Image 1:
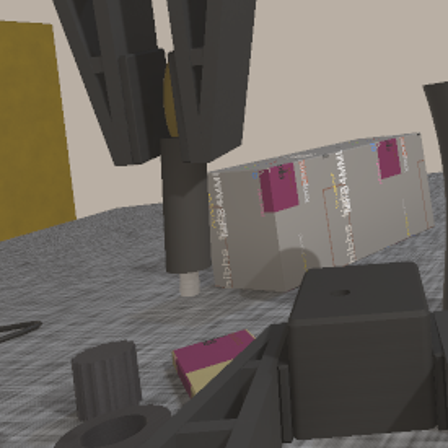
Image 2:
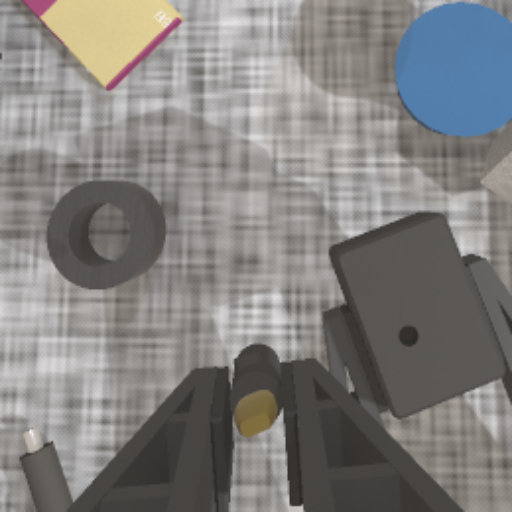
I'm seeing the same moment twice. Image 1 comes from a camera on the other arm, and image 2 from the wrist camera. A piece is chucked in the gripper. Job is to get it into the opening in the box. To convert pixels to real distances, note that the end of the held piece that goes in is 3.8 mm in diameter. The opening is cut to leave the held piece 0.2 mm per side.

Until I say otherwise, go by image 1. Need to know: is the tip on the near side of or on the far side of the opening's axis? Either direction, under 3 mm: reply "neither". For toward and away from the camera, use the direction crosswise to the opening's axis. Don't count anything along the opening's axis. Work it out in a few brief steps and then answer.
Image 1: tip at (190, 294), opening at (339, 292)
Image 2: tip at (258, 361), opening at (408, 336)
Let g be the gap along the axis, d the offset away from image 1's camera, and s the offset to the right in image 1
s ≈ -29.9 mm
In image 1 it looks 2.5 mm out along the axis: 0.96 g + 0.28 d + 0.03 s = 2.5
In image 2 it looks -18.6 mm out along the axis: 0.22 g - 0.94 d + 0.26 s = -18.6
Solving: g = 0.2 mm, d = 11.6 mm
Final answer: far side
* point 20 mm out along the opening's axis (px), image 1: (333, 192)
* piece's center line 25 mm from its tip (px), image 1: (184, 173)
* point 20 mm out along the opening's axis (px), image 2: (426, 353)
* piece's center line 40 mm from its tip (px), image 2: (255, 410)
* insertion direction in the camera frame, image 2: [-0.03, 0.19, 0.98]
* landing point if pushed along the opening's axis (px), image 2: (258, 361)
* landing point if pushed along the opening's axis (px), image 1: (190, 294)
